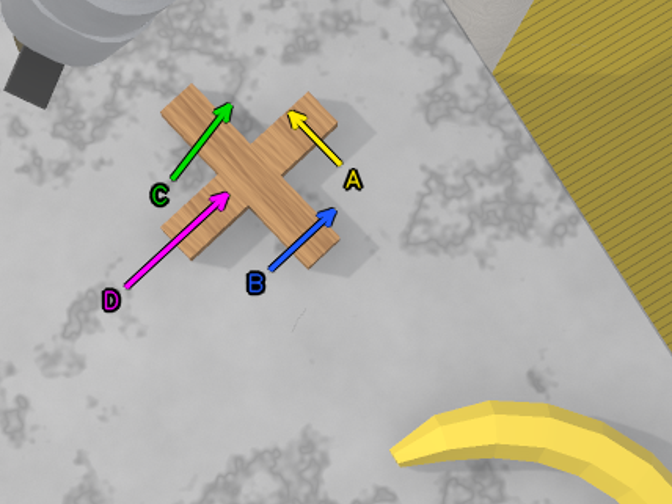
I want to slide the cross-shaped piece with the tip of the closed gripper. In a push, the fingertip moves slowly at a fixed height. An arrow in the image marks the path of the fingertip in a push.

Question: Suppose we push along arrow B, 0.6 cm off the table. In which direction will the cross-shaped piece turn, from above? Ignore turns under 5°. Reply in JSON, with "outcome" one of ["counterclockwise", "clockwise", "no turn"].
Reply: {"outcome": "counterclockwise"}
